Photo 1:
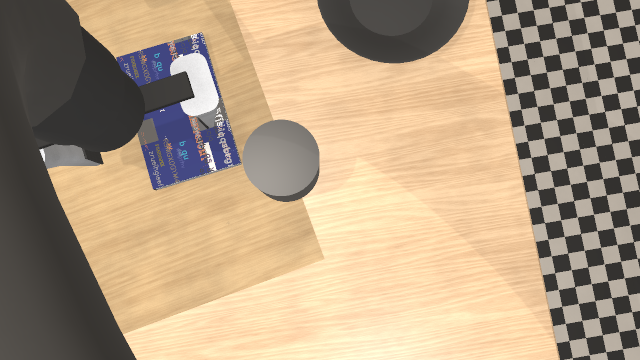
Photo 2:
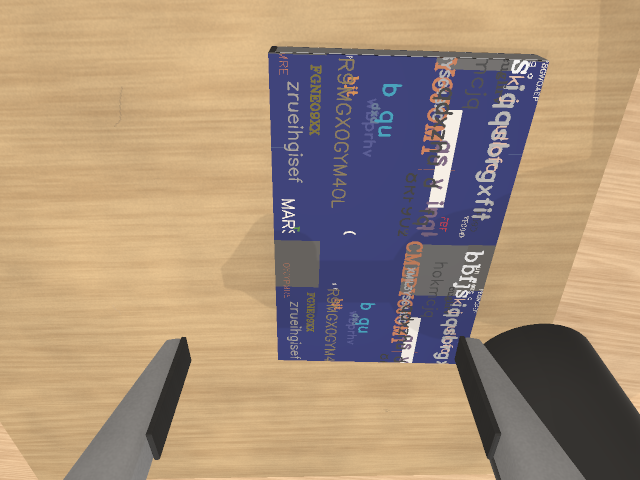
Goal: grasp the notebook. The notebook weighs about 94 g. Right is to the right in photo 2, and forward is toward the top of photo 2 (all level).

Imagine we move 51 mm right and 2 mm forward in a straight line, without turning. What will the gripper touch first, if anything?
Nothing
